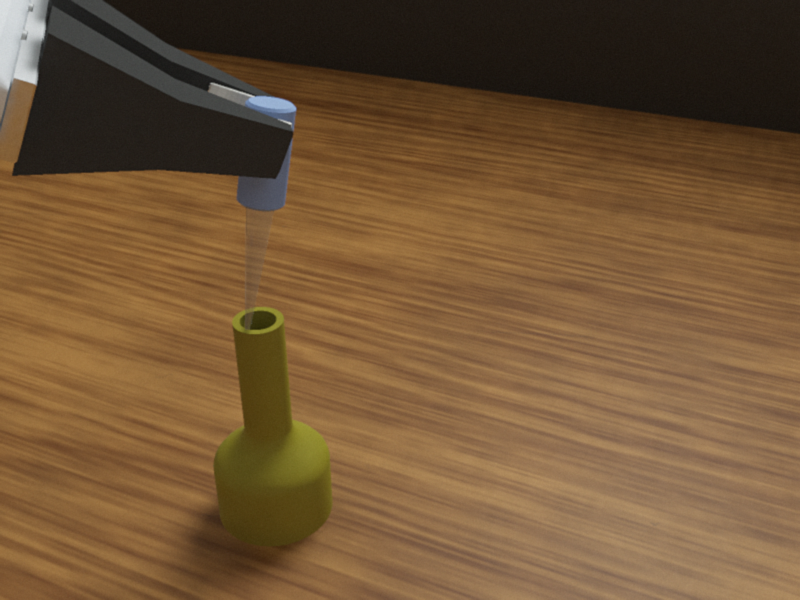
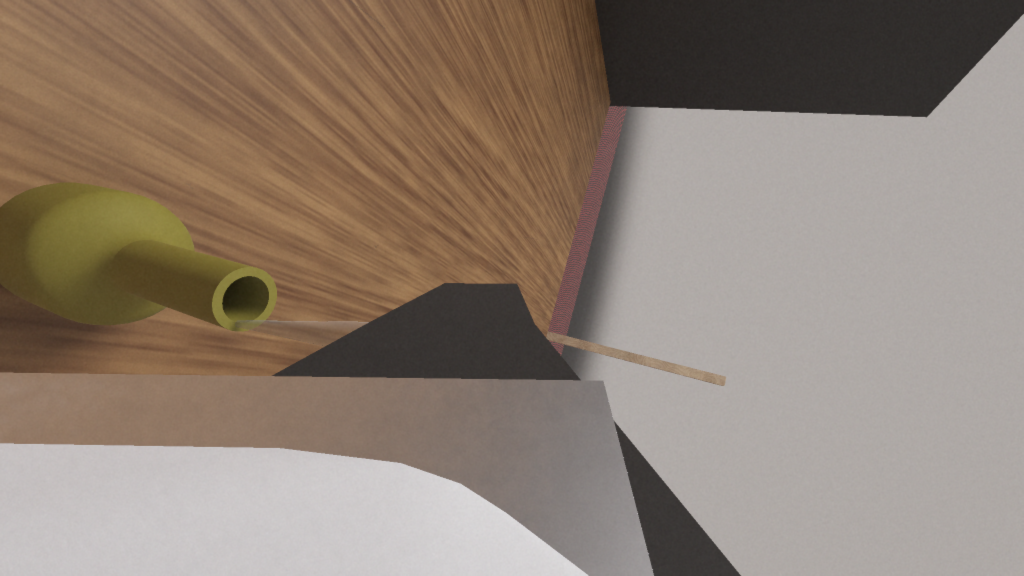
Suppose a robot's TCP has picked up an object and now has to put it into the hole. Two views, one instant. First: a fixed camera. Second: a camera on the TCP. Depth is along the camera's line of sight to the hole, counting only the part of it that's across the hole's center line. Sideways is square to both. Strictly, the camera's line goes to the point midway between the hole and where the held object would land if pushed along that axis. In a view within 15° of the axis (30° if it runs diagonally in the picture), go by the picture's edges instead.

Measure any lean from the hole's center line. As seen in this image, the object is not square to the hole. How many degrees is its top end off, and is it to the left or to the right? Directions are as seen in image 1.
10.5 degrees, to the right
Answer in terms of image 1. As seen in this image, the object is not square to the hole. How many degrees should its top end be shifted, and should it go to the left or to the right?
10.5 degrees, to the left
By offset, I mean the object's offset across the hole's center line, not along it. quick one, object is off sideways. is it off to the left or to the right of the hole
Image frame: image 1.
to the left
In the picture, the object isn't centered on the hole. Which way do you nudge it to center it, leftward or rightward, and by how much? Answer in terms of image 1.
Rightward, 4 mm
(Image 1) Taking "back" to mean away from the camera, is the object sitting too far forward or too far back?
too far forward
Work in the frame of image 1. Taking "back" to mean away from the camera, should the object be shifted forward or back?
back
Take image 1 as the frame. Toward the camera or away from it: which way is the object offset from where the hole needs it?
Toward
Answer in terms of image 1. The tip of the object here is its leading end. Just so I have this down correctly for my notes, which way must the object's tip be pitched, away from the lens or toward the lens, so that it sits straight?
Away
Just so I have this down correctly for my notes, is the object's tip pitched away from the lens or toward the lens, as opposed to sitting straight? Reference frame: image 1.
Toward
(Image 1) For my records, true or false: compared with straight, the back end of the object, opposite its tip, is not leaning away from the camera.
False
